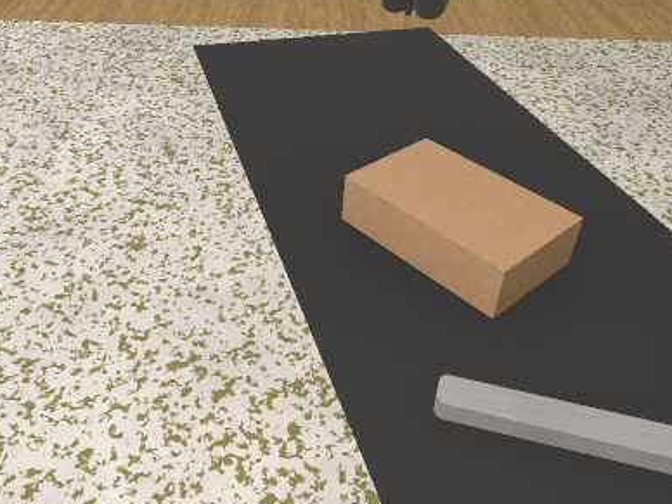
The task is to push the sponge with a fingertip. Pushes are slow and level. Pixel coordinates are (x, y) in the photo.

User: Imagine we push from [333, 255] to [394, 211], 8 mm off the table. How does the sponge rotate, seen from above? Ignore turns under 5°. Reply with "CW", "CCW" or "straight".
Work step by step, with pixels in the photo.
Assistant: In the photo, it goes mostly right.
The center of mass is at [455, 218]. Projected to the push's height, it's at [453, 227].
The push's line passes above the center of mass.
Pushing right, above the center of mass, turns it clockwise.
Answer: CW
